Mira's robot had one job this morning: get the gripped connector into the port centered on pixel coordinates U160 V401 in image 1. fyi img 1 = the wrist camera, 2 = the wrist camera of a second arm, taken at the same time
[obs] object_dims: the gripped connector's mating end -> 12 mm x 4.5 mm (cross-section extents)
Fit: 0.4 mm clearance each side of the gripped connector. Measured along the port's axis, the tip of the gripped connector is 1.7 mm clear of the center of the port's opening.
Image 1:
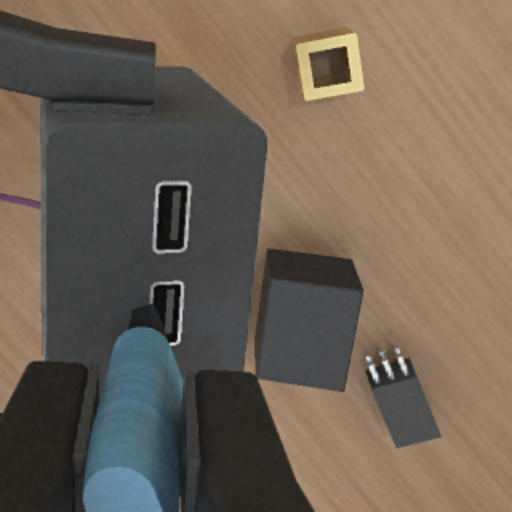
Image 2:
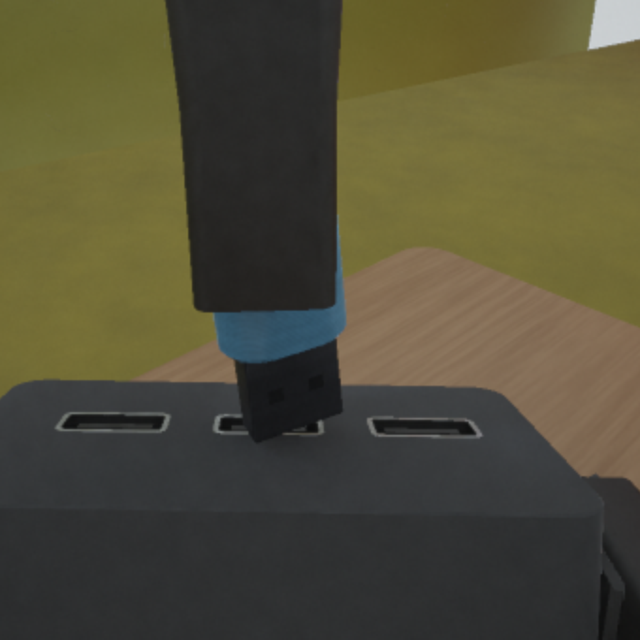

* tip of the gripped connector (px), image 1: x=153, y=334
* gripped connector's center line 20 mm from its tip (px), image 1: x=145, y=396
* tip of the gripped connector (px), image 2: x=293, y=419
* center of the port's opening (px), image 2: x=423, y=427
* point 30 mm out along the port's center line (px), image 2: x=430, y=194
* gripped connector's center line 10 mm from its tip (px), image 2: x=285, y=349
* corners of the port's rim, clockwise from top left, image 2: x=370, y=419, x=467, y=420, x=478, y=436, x=376, y=434
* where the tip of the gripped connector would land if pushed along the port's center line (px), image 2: x=293, y=432
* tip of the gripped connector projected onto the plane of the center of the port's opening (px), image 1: x=152, y=329
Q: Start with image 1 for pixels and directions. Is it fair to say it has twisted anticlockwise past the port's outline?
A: Yes
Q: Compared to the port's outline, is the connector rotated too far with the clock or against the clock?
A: against
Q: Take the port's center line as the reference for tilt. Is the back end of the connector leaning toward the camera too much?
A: Yes
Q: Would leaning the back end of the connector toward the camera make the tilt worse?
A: Yes
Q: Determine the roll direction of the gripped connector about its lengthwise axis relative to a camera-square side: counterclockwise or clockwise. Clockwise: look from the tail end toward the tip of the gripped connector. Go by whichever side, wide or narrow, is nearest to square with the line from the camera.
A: counterclockwise
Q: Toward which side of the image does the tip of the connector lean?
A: Right
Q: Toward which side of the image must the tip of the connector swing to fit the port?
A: Left
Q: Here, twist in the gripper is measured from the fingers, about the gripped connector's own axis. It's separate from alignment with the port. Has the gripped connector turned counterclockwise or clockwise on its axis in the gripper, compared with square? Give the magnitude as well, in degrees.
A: 22° counterclockwise
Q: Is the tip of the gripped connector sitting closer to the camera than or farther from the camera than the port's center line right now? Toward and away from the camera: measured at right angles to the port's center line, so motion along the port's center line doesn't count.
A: closer
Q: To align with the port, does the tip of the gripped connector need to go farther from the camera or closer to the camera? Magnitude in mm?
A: 17 mm farther
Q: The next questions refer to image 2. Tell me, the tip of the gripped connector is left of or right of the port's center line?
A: left
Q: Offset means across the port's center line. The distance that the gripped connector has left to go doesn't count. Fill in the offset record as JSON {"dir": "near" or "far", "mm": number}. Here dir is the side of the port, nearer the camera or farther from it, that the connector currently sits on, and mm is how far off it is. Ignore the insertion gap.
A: {"dir": "near", "mm": 5}
